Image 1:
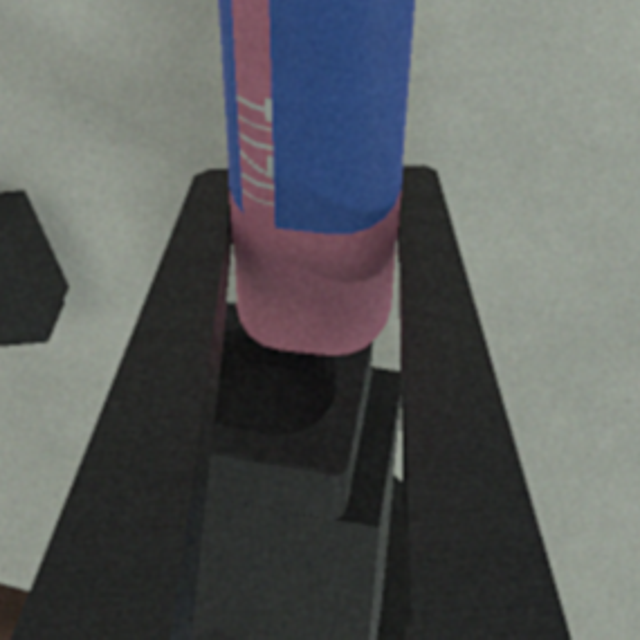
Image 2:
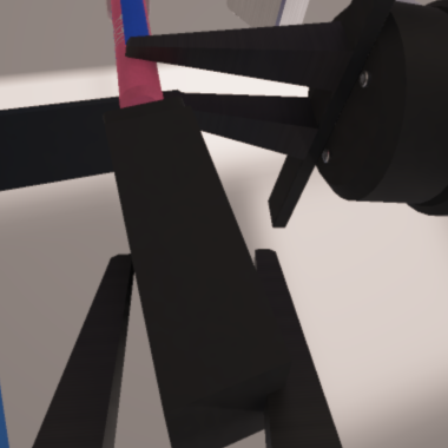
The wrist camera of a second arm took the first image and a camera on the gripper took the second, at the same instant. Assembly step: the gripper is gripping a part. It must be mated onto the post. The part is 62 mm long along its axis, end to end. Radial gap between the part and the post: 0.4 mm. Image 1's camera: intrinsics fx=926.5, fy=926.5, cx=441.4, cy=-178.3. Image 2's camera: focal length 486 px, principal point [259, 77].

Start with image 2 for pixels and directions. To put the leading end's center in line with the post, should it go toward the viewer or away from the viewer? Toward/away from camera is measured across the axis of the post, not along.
away
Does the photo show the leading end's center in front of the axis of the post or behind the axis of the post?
in front
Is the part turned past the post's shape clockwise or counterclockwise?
counterclockwise
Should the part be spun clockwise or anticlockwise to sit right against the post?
clockwise
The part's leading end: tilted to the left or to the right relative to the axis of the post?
left
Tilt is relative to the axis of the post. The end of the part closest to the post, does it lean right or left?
It leans left.
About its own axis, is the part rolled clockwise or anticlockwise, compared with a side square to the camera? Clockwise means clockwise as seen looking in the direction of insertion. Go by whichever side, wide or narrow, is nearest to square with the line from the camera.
clockwise
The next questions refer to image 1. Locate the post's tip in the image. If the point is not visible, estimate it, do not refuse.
[315, 309]
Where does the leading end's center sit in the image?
[264, 377]
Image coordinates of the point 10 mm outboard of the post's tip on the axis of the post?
[314, 361]
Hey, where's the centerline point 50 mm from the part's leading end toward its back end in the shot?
[263, 613]
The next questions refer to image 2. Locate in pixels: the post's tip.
[142, 112]
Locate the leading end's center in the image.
[147, 136]
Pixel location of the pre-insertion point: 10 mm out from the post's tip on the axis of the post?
[146, 139]
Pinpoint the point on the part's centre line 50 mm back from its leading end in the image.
[205, 340]
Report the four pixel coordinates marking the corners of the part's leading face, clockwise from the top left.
[101, 111], [181, 94], [185, 158], [115, 175]
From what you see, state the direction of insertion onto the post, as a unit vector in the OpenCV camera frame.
[-0.27, -0.64, 0.72]
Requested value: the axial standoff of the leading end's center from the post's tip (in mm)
14.6 mm
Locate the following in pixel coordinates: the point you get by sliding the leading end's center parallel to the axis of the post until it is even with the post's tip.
[141, 96]
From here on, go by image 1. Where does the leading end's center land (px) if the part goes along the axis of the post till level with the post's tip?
[261, 303]
